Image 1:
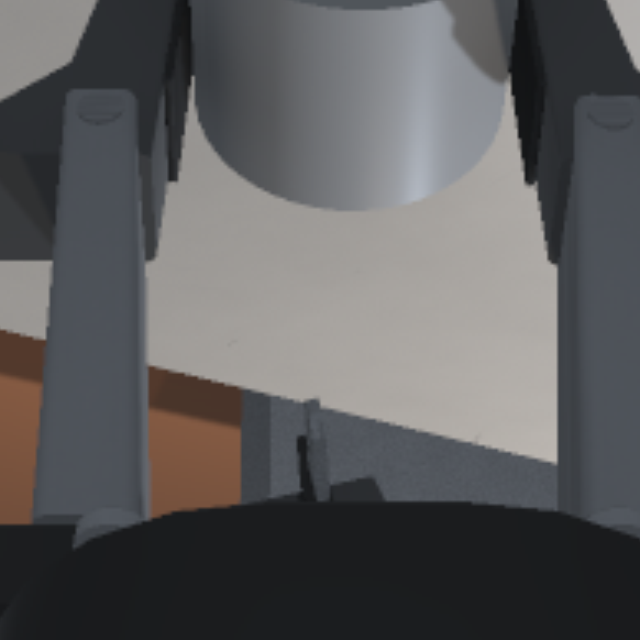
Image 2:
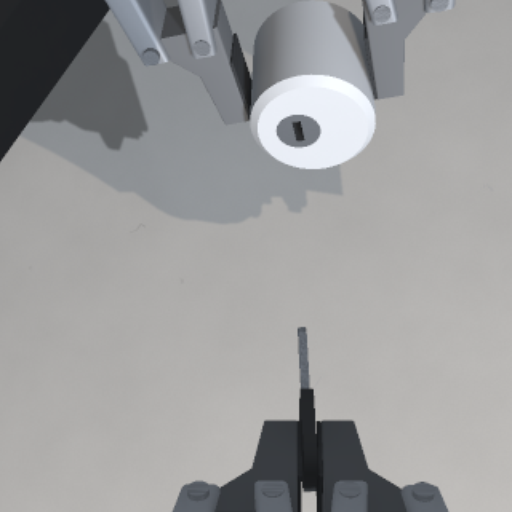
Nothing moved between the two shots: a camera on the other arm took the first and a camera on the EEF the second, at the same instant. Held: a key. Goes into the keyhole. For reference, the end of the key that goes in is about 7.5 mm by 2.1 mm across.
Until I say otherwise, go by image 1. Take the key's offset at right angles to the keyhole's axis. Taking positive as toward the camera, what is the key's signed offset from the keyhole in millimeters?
-2 mm

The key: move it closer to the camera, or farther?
Closer

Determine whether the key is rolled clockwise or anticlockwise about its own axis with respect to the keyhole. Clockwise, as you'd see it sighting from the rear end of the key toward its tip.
clockwise

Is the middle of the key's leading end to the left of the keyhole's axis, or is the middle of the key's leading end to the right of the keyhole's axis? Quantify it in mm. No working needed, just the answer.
right, 1 mm

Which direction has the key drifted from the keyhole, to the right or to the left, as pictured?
It has drifted to the right.

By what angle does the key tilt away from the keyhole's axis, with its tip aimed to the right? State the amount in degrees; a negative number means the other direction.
-3

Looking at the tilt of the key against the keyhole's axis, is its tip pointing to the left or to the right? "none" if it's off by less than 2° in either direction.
left
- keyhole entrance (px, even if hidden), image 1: (314, 104)
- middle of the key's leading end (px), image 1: (313, 405)
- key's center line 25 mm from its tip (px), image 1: (319, 495)
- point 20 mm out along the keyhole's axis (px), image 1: (312, 209)
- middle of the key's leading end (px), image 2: (301, 329)
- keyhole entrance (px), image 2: (298, 131)
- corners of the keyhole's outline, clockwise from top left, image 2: (291, 122), (300, 121), (304, 140), (296, 141)
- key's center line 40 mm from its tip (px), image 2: (309, 473)
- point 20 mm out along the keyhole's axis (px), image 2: (298, 183)
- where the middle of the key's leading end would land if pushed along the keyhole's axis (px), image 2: (302, 134)
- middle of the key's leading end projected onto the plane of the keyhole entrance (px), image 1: (321, 95)

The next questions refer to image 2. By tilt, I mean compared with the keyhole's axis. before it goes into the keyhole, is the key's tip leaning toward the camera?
no

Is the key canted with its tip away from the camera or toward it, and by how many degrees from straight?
Tip away from the camera, 2°
